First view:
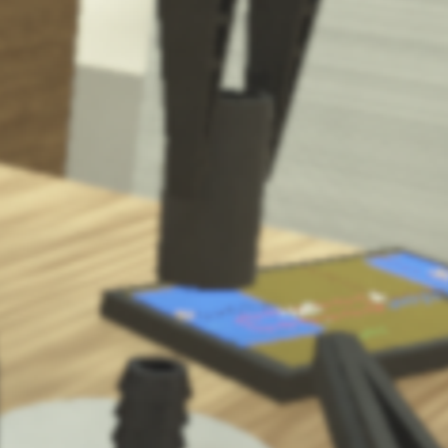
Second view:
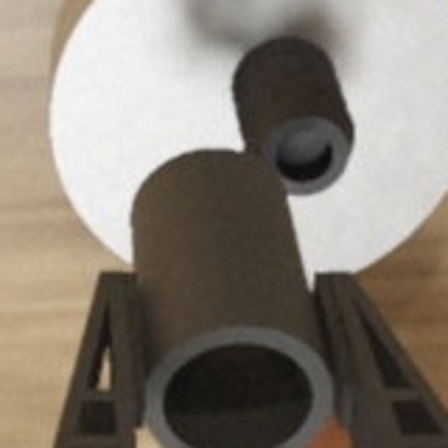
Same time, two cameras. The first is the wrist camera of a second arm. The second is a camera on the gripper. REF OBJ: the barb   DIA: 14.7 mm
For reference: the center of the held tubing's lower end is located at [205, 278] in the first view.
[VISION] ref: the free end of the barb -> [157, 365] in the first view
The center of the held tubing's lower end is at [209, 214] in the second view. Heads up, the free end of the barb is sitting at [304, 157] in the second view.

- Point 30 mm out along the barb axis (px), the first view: [175, 206]
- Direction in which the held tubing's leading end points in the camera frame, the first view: [-0.04, 0.95, 0.32]
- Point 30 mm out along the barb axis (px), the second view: [342, 288]
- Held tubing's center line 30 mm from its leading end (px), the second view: [233, 375]
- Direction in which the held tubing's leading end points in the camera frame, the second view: [0.00, -0.60, 0.80]
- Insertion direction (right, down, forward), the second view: [0.00, -0.56, 0.83]
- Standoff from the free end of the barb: 14.1 mm
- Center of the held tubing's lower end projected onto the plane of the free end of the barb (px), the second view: [199, 158]
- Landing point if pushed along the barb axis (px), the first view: [196, 349]
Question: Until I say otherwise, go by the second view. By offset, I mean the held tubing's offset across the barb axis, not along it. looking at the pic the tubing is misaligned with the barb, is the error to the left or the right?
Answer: to the left
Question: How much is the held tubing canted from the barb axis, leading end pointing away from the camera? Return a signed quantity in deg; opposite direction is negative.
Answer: -2.5
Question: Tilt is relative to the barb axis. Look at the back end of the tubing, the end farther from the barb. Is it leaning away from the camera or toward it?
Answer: Away
